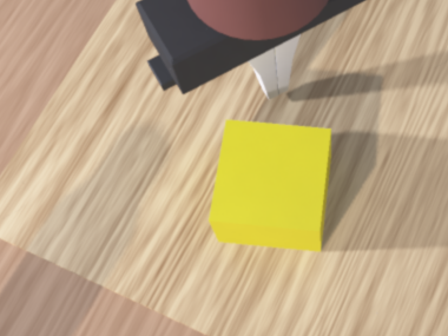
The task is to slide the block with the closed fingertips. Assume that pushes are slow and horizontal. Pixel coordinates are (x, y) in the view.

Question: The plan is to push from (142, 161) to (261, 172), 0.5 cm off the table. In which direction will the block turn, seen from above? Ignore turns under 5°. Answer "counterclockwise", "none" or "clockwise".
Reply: clockwise
